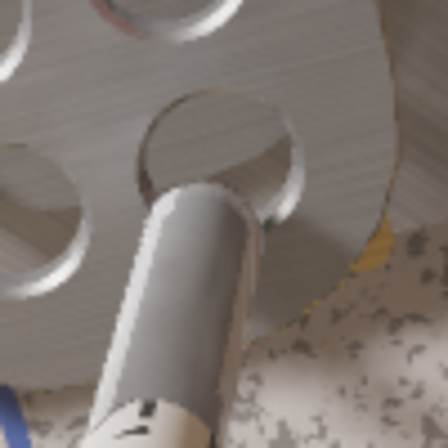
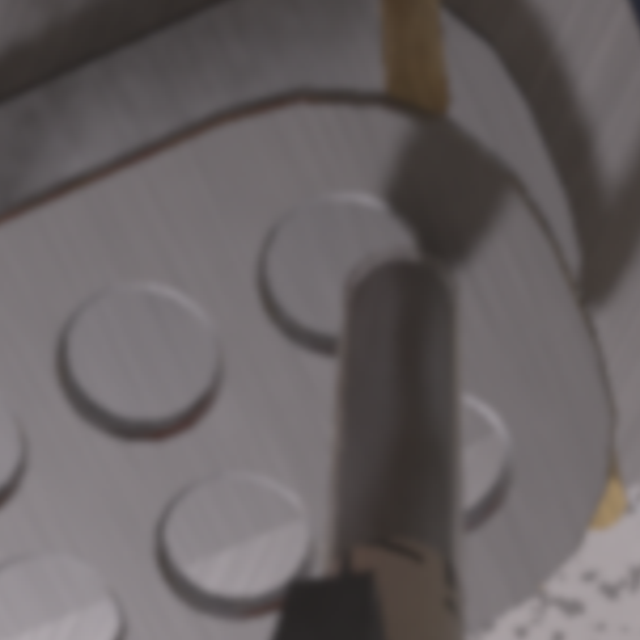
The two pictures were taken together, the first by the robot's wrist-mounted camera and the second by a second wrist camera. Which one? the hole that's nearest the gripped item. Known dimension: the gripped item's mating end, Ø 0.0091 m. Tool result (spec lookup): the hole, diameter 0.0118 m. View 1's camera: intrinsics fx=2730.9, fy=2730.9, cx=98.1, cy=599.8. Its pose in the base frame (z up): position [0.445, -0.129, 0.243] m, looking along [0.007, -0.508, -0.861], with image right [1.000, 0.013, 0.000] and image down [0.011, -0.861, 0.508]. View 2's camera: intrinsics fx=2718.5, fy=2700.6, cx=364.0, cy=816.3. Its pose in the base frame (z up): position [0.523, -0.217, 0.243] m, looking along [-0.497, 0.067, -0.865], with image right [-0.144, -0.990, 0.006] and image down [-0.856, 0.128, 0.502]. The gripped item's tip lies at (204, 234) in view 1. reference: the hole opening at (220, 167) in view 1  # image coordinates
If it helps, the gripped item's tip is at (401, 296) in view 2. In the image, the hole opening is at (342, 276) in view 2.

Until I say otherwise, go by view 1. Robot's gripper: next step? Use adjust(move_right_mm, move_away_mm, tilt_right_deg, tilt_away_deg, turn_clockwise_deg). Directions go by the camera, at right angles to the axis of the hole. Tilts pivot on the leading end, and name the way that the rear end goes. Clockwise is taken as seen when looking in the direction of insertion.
adjust(1.7, -4.2, 6, 4, 0)
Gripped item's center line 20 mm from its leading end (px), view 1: (182, 331)
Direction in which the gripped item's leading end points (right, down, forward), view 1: [0.11, -0.46, 0.88]
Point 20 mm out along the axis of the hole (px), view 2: (341, 370)
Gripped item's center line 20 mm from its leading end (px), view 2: (397, 424)
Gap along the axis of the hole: 3 mm
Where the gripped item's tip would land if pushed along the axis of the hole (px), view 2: (400, 284)
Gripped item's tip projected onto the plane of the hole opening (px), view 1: (203, 220)
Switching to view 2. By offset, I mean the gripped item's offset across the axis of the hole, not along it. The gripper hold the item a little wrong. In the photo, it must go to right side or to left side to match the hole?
Left side
